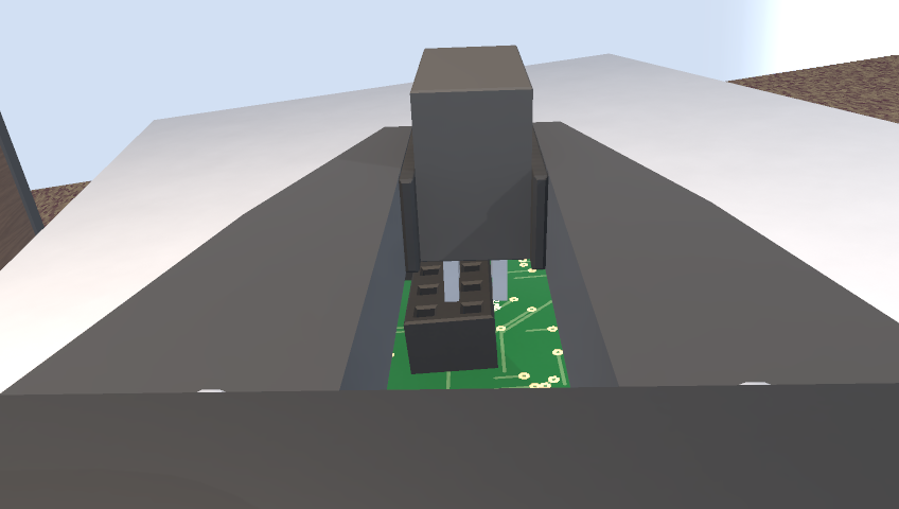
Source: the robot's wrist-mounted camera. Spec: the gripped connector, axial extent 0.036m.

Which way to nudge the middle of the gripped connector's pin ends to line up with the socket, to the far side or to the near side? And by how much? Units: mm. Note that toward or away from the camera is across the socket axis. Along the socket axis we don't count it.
Far side, 0.4 mm

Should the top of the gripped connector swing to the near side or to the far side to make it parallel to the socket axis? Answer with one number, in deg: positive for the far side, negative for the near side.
+3.3

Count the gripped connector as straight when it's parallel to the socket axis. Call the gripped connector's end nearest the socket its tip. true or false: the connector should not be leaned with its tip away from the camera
true

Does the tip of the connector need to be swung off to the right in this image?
Yes.

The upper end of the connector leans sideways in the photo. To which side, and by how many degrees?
Right, 3.9°
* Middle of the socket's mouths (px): (450, 277)
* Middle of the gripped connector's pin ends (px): (475, 263)
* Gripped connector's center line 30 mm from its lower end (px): (471, 102)
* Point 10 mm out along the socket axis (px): (444, 228)
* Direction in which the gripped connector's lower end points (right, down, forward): [0.04, 0.89, 0.45]
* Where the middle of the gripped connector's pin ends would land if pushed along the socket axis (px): (476, 276)
